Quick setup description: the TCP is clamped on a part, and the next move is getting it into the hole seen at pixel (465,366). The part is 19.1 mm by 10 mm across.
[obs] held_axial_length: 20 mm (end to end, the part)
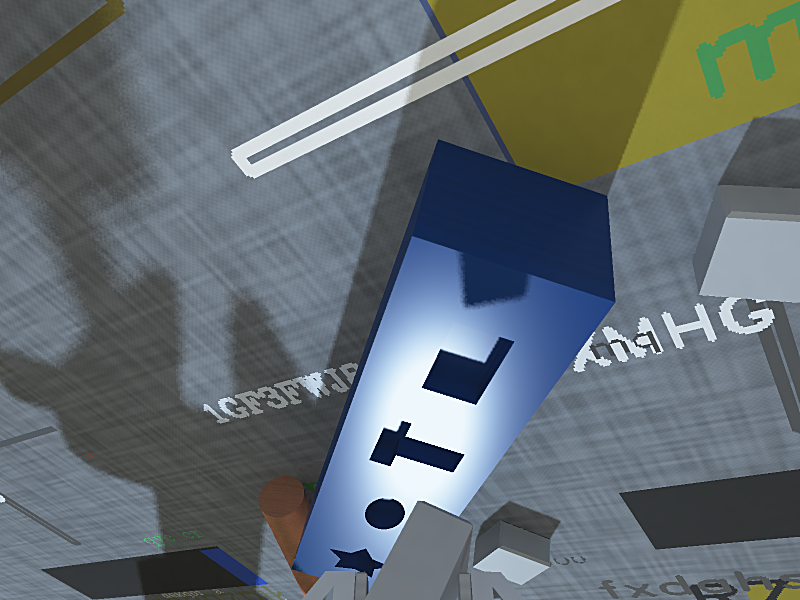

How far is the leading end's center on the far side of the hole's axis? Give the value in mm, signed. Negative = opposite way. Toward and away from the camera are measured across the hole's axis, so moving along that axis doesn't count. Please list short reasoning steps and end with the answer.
Leading end at (445, 535), hole at (465, 366)
Gap along the axis ≈ 27.5 mm
Pushed straight in, it lands at (462, 409)
Its miss has a component of 43.2 px away from the camera
Scale that way ≈ 3.19 px/mm
Offset = 43.2 / 3.19 = 13.5 mm
So: 13.5

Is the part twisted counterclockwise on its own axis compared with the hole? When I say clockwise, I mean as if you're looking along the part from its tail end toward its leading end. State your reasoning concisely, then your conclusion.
Across its leading end, its midline runs from (423, 525) to (467, 546)
Matched to the hole, that would run from (424, 523) to (465, 548)
So it's rolled about 16° counterclockwise
So: Yes

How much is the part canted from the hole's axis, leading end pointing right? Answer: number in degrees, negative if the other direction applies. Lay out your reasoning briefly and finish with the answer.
Leading end at (445, 535)
10 mm back along its center line: (420, 587)
If it were straight, that would be at (437, 593)
The difference has a component of 17.6 px left
At about 6.13 px/mm, that's 17.6 / 6.13 = 2.9 mm
Its tail end leans asin(2.9 / 10) = 17° that way, so its leading end points right
So: 17

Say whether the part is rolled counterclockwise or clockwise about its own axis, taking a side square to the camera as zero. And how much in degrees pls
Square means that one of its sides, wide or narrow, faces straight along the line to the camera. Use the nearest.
Counterclockwise, 10 deg

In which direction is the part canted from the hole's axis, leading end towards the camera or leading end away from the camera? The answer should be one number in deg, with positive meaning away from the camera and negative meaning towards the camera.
-1
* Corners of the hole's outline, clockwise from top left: (453, 321), (514, 341), (476, 405), (421, 388)
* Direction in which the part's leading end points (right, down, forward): [0.45, -0.63, 0.63]
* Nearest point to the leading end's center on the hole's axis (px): (446, 495)
